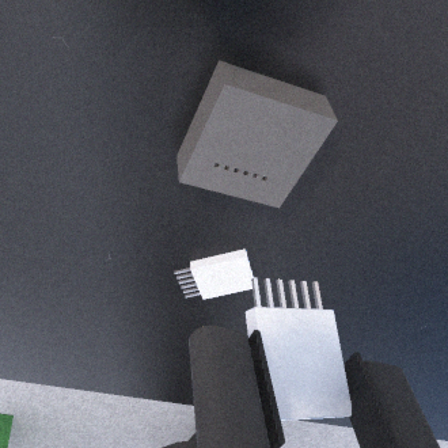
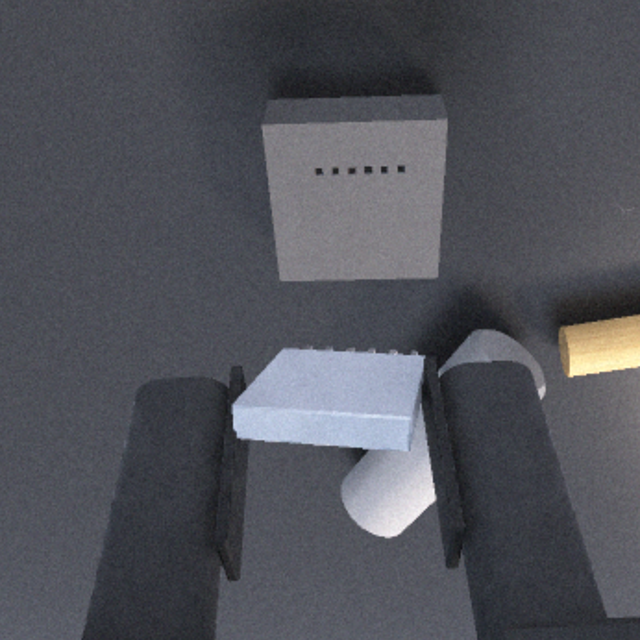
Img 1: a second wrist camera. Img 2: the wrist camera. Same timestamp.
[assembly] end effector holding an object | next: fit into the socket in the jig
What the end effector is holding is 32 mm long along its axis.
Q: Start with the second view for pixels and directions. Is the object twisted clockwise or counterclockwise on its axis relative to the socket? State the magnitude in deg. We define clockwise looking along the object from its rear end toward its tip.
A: 0°
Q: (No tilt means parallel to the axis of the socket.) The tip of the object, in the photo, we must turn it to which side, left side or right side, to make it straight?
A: left
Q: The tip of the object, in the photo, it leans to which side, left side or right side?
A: right
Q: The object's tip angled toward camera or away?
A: away
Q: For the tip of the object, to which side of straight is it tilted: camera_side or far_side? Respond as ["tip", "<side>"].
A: ["tip", "far_side"]
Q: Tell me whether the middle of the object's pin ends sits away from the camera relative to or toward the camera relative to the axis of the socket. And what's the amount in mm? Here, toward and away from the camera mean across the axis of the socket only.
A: Away, 8 mm
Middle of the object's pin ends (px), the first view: (285, 280)
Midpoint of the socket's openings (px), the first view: (241, 172)
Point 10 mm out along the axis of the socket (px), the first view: (245, 191)
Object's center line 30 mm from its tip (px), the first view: (305, 408)
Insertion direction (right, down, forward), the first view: [-0.04, -0.71, 0.70]
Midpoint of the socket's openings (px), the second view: (359, 170)
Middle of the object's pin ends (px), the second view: (361, 351)
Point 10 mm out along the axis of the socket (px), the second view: (360, 191)
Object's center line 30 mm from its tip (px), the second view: (323, 421)
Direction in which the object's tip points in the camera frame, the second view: [0.17, -0.36, 0.92]
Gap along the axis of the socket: 53 mm
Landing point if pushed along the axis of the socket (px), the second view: (360, 204)
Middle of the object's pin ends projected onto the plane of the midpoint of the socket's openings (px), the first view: (251, 154)
